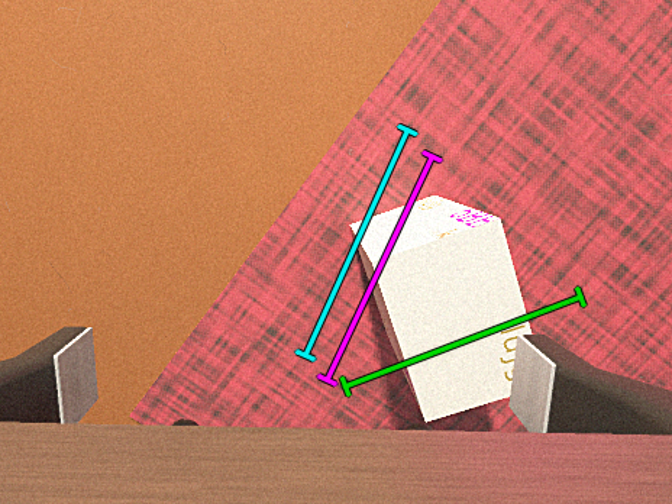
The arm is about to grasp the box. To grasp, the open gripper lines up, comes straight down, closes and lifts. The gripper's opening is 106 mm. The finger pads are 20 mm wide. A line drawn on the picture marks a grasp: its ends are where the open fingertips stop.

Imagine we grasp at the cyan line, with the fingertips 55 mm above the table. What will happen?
A finger catches its edge, and pushes it aside.
